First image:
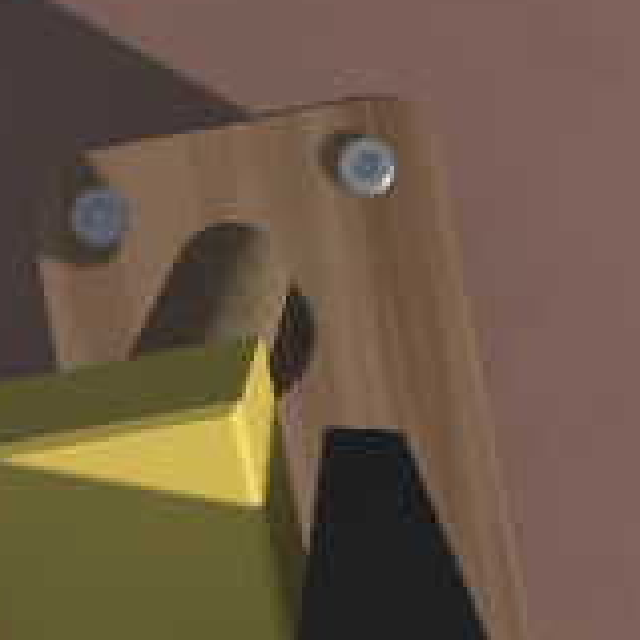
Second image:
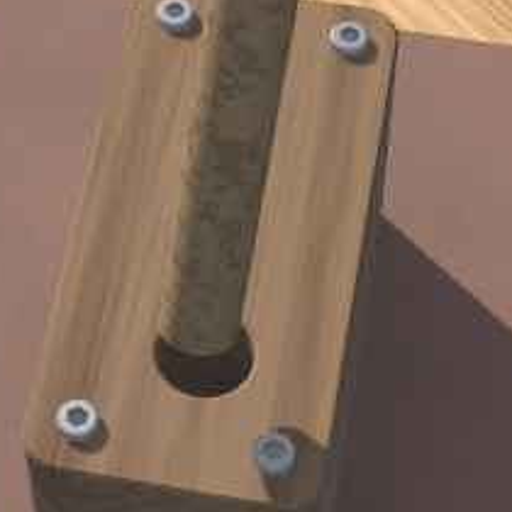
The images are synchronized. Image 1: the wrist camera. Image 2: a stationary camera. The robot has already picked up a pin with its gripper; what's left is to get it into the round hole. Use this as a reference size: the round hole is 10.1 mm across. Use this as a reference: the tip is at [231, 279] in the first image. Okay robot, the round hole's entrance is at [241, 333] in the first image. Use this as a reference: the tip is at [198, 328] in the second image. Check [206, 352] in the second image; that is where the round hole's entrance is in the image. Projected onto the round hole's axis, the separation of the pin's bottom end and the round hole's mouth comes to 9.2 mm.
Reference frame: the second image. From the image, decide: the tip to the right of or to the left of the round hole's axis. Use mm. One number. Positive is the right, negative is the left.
-0.8
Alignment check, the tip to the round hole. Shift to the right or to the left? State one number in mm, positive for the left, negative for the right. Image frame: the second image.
-0.8
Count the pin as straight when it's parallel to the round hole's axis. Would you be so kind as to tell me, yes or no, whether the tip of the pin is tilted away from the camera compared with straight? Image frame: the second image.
No
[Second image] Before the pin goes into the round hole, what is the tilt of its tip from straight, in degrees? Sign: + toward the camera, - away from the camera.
+19°
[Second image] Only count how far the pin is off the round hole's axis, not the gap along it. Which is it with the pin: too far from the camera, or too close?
Too close to the camera, 2.4 mm.
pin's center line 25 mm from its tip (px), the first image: [200, 358]
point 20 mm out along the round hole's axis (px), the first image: [221, 290]
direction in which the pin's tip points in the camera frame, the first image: [0.03, -0.29, 0.96]
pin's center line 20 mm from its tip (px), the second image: [224, 168]
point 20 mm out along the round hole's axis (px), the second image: [205, 249]
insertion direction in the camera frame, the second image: [0.03, 0.60, 0.80]
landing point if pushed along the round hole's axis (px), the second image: [198, 373]
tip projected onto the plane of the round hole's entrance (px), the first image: [240, 299]
